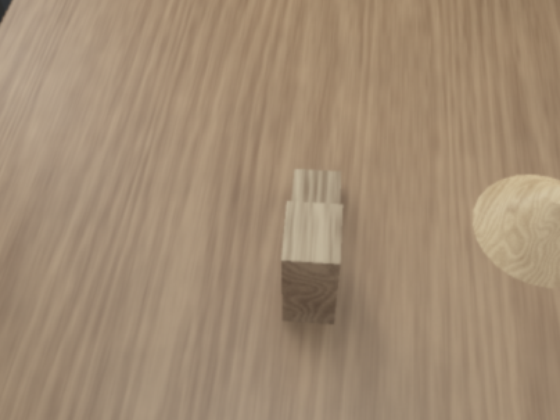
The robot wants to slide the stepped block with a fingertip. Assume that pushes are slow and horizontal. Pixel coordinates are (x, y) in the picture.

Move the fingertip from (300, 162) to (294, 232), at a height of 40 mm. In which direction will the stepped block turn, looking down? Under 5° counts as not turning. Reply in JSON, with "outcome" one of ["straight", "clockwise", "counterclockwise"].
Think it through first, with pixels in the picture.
In the picture, it goes mostly down.
The center of mass is at (312, 249). Projected to the push's height, it's at (313, 231).
The push's line passes left of the center of mass.
Pushing down, left of the center of mass, turns it counterclockwise.
Answer: {"outcome": "counterclockwise"}
